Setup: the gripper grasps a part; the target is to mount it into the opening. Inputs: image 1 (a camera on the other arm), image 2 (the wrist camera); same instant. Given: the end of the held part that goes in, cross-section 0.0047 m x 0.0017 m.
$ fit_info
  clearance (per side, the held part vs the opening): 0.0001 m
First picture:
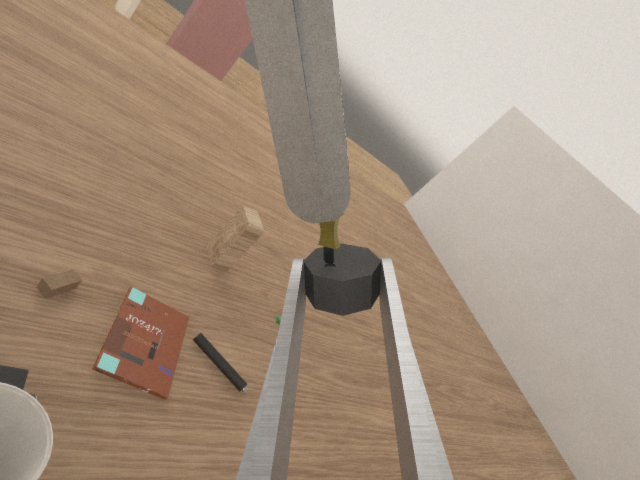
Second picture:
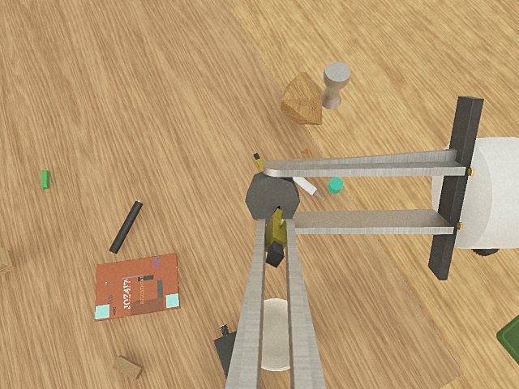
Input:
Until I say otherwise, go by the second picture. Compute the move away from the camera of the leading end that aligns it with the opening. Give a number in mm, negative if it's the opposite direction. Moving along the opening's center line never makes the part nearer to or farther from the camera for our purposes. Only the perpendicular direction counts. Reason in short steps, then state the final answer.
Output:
The second picture: leading end at (276, 209), opening at (278, 209)
The first picture: leading end at (329, 263), opening at (329, 265)
Let g be the gap along the axis, d the offset away from the second picture's camera, and s the offset to the right in the second picture
s ≈ -1.3 mm
In the second picture it looks 0.1 mm out along the axis: 0.4 g + 0.92 d + 0.01 s = 0.1
In the first picture it looks 0.8 mm out along the axis: 0.87 g + 0.01 d - 0.49 s = 0.8
Solving: g = 0.2 mm, d = 0.0 mm
=> 0.0
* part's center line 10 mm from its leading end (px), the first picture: (329, 241)
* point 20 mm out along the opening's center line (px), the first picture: (328, 220)
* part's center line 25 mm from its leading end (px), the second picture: (275, 228)
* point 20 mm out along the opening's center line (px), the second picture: (278, 224)
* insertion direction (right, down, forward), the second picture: [0.04, -0.36, 0.93]
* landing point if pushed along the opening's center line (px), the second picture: (276, 209)
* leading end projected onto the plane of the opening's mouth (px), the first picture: (329, 263)
